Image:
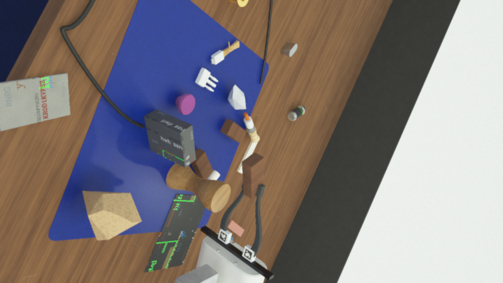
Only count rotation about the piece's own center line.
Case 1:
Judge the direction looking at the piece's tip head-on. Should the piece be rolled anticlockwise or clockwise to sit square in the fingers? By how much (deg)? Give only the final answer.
0 degrees

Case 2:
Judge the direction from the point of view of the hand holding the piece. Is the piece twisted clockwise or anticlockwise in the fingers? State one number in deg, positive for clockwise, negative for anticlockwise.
0
